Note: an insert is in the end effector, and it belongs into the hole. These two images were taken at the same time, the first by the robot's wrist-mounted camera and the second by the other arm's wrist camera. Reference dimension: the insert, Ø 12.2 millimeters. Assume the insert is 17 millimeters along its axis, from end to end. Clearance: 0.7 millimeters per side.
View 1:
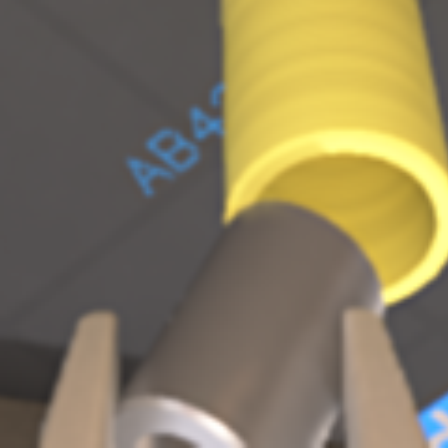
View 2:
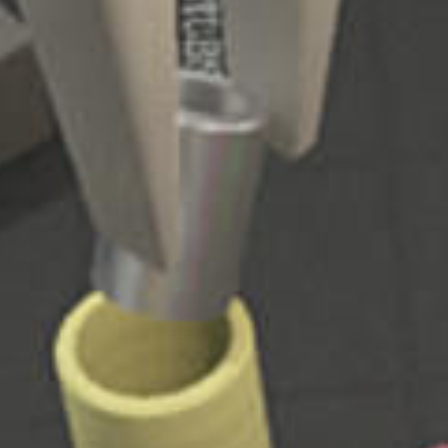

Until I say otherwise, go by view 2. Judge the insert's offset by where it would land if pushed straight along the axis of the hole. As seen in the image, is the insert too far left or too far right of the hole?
Too far right
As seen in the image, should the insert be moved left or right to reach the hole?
Left
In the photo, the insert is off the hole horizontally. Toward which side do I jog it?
The left side
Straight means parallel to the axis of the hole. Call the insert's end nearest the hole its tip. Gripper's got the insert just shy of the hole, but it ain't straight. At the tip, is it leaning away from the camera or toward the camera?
Toward
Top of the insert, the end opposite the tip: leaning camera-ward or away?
Away
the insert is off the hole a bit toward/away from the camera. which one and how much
away, 2.9 mm
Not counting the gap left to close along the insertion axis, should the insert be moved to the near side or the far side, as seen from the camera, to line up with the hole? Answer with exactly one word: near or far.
near
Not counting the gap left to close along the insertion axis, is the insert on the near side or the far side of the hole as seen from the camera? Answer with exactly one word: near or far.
far
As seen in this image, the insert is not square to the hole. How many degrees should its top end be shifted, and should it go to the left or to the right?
19.3 degrees, to the left
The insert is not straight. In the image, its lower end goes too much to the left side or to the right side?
left
